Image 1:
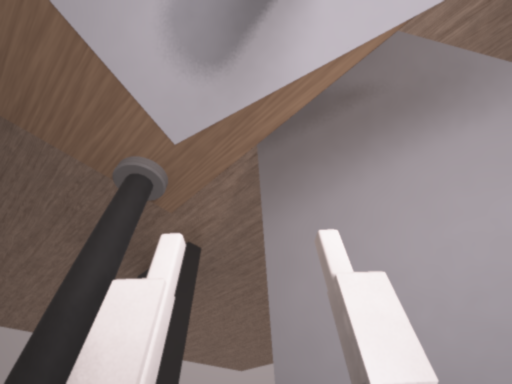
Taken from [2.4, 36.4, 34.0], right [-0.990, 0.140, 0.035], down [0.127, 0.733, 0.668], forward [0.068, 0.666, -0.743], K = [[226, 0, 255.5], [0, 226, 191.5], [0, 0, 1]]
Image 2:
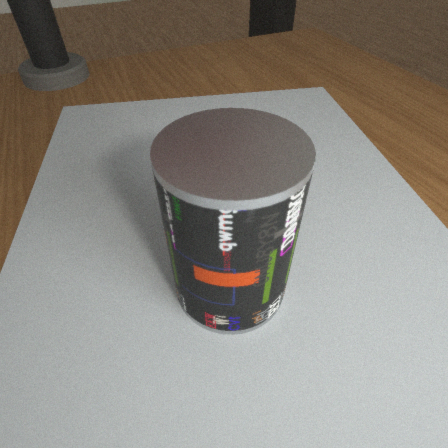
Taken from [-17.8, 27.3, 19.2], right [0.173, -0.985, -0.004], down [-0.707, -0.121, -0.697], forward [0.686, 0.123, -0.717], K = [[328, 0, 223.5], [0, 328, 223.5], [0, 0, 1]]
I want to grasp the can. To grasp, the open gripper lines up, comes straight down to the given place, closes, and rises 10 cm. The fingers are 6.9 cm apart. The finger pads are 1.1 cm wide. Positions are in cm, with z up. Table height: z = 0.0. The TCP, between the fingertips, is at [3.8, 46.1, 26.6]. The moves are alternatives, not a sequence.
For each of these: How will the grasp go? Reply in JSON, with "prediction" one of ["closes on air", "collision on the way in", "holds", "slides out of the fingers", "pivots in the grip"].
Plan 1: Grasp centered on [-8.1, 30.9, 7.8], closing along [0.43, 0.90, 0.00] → {"prediction": "slides out of the fingers"}
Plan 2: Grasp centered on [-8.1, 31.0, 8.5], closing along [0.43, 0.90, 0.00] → {"prediction": "slides out of the fingers"}
